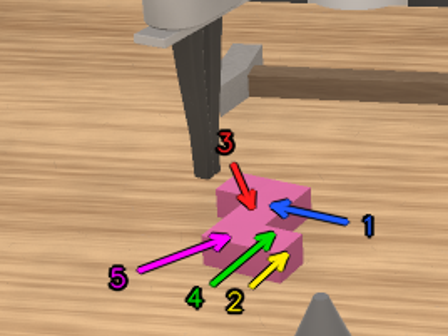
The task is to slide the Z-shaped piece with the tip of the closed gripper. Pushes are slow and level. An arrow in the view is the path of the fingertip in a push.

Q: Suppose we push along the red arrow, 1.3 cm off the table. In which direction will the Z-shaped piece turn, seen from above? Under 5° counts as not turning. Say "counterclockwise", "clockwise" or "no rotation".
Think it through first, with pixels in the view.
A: The push goes from (233, 165) to (251, 206).
In the view, it goes mostly down.
The center of mass is at (258, 225). Projected to the push's height, it's at (258, 220).
The push's line passes through the center of mass.
Pushing down, through the center of mass, slides it with almost no turn.
Answer: no rotation
